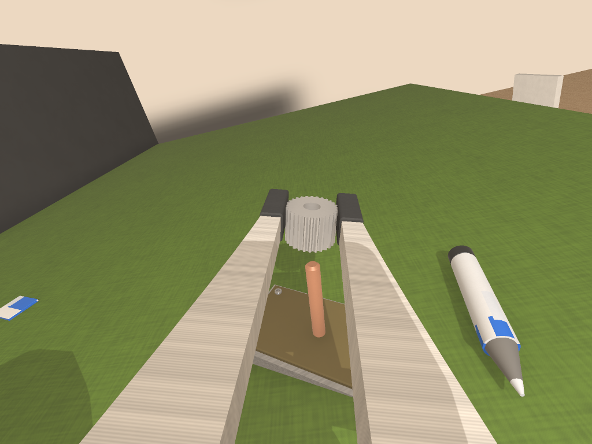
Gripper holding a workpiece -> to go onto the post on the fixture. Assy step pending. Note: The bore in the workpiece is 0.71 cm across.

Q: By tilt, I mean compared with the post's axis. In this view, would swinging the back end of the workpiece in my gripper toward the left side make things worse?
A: No
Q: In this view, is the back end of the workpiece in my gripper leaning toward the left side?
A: No
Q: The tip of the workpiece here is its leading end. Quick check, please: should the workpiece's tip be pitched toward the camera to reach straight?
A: No
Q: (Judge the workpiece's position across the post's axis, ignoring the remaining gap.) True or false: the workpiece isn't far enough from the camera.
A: False
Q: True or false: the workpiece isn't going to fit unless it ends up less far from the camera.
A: True
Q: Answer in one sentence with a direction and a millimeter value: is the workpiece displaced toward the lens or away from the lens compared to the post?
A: It is displaced 1.2 mm away from the lens.
